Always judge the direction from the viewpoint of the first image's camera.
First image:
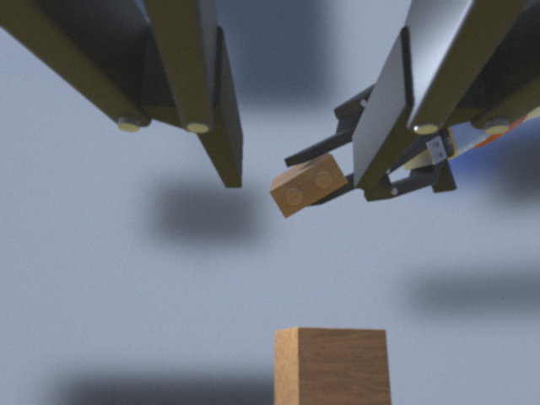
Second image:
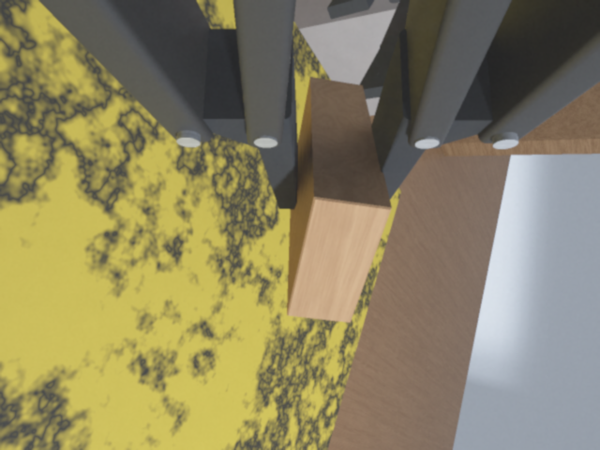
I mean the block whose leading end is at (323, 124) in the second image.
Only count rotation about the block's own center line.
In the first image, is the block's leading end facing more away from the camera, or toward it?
Toward
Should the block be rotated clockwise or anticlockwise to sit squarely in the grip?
Clockwise
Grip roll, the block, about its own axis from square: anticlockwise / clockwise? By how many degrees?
Anticlockwise, 10°
